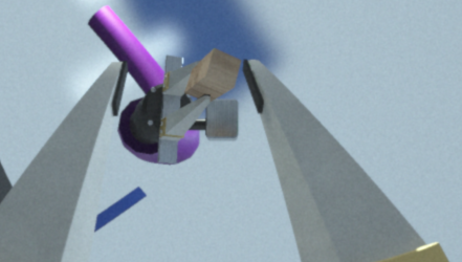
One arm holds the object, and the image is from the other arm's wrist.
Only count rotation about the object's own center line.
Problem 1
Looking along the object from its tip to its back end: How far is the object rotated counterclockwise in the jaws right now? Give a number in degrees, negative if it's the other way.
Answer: -15
